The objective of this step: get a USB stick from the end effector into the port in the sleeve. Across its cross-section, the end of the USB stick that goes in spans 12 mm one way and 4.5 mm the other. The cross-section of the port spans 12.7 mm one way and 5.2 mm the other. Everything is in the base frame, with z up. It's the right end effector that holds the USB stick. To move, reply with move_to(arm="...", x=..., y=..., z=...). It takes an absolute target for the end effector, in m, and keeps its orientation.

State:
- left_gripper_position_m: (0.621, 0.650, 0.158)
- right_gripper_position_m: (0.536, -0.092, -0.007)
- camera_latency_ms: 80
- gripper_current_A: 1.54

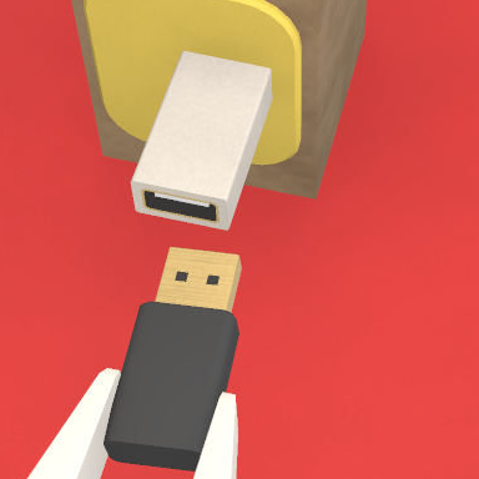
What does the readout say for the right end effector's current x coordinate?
0.536 m
